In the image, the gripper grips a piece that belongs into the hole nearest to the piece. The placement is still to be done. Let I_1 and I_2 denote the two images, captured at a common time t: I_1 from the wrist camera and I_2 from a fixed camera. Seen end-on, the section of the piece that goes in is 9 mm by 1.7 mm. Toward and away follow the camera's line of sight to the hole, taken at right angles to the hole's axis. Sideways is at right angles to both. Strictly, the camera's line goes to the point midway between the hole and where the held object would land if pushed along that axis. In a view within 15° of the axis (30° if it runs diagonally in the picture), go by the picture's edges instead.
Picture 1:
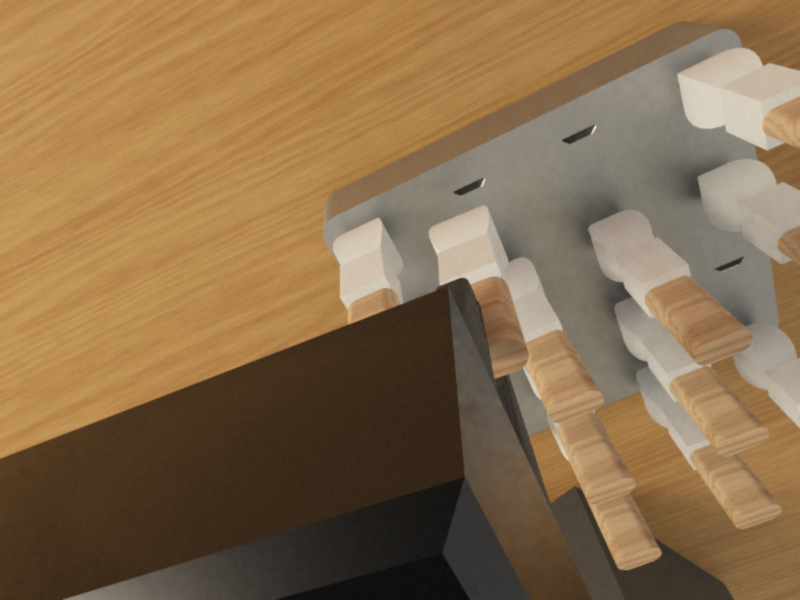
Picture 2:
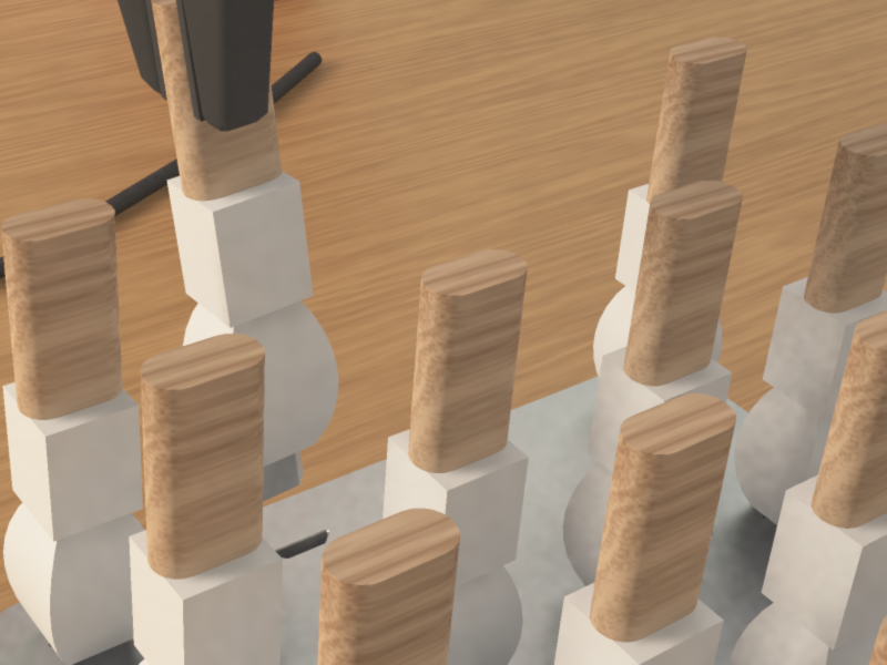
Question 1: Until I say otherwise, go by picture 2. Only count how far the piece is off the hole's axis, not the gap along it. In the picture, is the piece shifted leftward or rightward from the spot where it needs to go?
It's shifted leftward.
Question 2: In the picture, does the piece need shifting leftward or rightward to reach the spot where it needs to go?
It needs shifting rightward.
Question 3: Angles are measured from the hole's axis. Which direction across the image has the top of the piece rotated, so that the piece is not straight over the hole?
Left
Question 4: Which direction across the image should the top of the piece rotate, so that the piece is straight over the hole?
Right
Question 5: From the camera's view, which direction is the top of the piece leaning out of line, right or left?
Left
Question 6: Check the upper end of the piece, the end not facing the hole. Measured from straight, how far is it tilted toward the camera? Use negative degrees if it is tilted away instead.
-3°
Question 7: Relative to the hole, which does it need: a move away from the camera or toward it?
away
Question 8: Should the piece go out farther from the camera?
Yes
